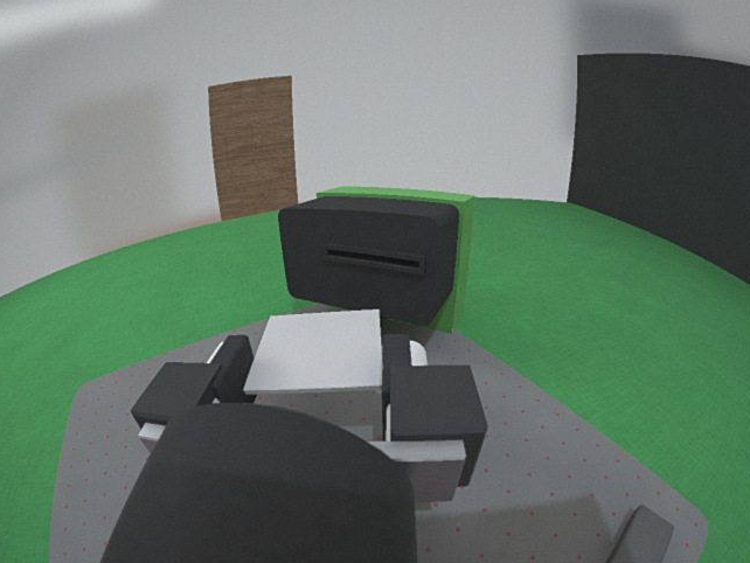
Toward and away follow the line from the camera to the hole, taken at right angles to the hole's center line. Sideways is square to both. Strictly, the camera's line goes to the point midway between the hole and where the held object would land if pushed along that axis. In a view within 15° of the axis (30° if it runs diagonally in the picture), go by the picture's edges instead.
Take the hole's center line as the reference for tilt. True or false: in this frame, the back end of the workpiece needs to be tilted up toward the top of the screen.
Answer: True

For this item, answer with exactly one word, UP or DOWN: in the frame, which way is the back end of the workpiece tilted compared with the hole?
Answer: DOWN

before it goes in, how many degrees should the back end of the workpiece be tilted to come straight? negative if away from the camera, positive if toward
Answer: -19°

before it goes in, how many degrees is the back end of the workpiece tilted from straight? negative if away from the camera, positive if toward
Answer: +19°

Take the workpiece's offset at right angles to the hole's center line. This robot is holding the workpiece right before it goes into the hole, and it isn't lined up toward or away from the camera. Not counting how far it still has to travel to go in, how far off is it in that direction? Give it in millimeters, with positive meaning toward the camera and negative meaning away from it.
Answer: -16 mm

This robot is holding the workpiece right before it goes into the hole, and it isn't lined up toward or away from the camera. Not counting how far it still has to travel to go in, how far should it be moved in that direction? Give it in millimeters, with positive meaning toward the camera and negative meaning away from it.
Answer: +16 mm

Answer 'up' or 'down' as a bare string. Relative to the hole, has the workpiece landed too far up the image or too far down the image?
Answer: down

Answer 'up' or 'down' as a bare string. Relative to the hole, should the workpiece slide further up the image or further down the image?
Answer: up

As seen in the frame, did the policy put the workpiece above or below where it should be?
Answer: Below
